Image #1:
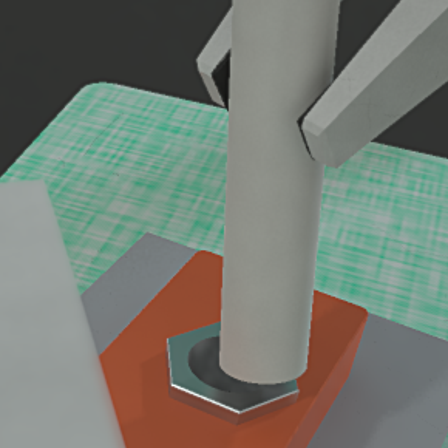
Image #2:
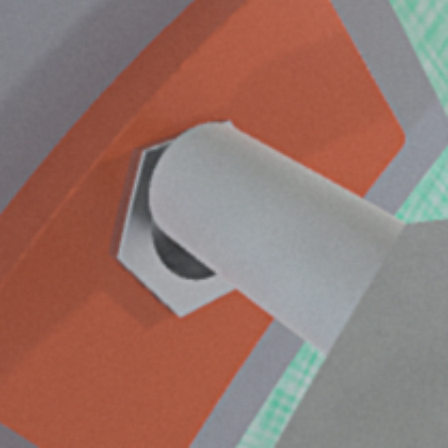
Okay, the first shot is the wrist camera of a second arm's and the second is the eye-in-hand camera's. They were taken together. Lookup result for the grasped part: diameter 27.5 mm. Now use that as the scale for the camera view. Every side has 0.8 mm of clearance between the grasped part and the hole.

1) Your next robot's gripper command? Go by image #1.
Swing the grasped part's back end 8.5° right and 10.9° toward the camera, pivoting on its tip. Shift the grasped part 9.8 mm left and 5.9 mm away from the camera. Then push it straight in.

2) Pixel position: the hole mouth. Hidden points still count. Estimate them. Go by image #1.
[231, 363]

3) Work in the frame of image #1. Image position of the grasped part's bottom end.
[262, 363]

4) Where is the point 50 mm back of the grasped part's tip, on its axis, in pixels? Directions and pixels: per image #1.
[272, 209]

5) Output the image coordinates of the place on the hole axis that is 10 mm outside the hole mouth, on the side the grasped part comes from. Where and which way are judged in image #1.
[236, 339]

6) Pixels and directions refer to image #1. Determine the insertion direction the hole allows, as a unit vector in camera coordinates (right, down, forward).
[-0.08, 0.72, 0.69]

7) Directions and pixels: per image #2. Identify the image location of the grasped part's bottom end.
[202, 182]

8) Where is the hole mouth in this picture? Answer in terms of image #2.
[204, 219]

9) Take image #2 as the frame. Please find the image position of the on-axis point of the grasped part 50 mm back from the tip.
[349, 278]

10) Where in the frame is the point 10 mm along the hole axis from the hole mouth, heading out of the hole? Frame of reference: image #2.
[227, 225]

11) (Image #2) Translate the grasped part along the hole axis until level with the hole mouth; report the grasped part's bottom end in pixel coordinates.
[185, 178]

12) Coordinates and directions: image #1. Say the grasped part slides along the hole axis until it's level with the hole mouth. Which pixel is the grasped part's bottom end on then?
[258, 380]

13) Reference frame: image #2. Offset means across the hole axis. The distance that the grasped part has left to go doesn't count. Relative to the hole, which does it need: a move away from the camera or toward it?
away
